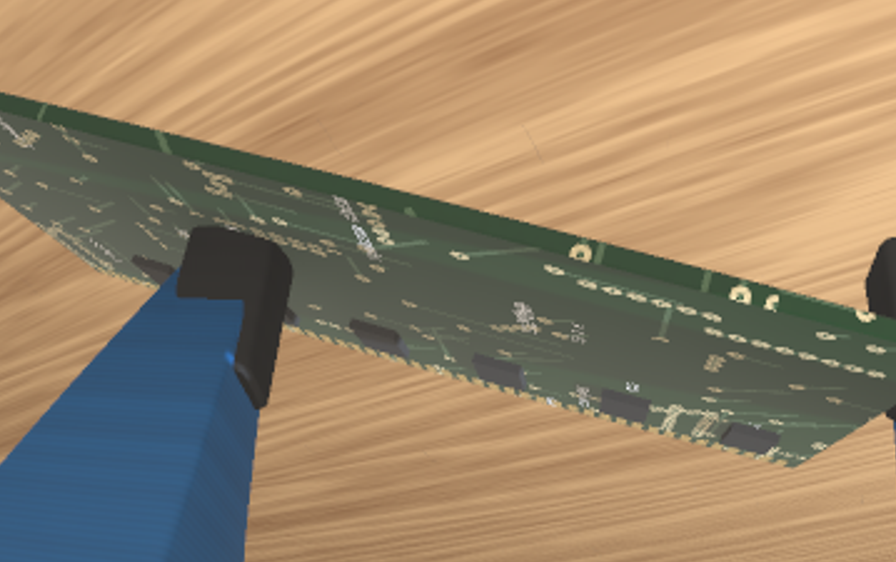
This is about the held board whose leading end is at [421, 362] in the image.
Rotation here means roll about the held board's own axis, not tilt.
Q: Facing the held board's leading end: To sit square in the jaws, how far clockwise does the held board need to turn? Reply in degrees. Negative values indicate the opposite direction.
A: 14
